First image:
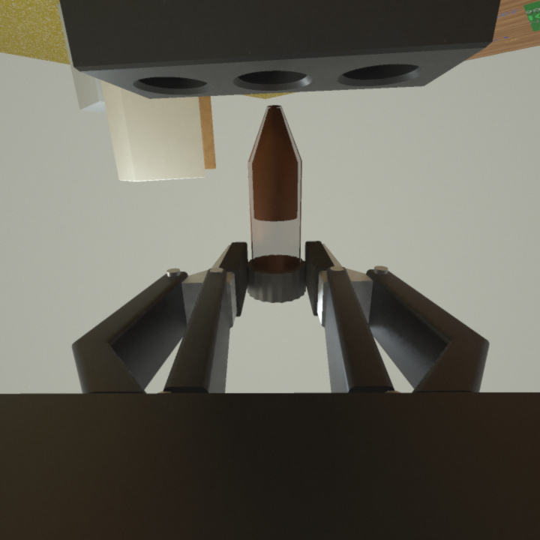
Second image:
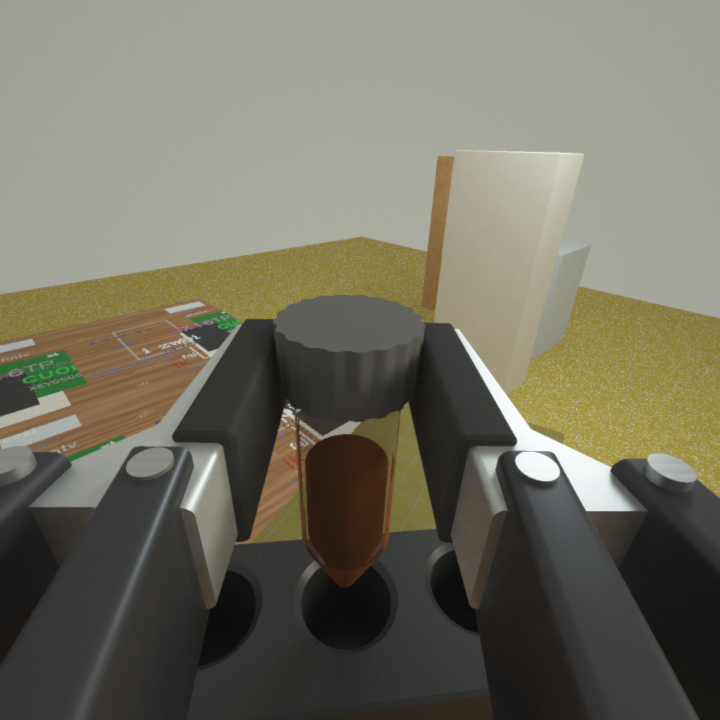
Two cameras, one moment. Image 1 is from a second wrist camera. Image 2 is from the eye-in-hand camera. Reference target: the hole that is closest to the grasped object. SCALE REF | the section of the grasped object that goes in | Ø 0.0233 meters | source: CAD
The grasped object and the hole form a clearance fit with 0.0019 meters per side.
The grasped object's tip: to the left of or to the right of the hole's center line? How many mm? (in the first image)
1 mm right
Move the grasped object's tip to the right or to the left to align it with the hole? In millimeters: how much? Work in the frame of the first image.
1 mm left
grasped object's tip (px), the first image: (274, 106)
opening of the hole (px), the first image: (272, 81)
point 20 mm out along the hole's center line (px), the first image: (273, 137)
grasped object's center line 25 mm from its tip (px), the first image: (275, 171)
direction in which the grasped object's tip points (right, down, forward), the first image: [-0.02, -0.94, -0.35]
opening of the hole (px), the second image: (346, 595)
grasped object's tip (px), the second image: (344, 577)
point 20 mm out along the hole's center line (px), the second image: (347, 552)
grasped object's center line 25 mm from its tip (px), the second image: (345, 518)
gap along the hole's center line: 9 mm
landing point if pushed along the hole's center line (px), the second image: (344, 595)
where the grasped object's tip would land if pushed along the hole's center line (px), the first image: (274, 82)
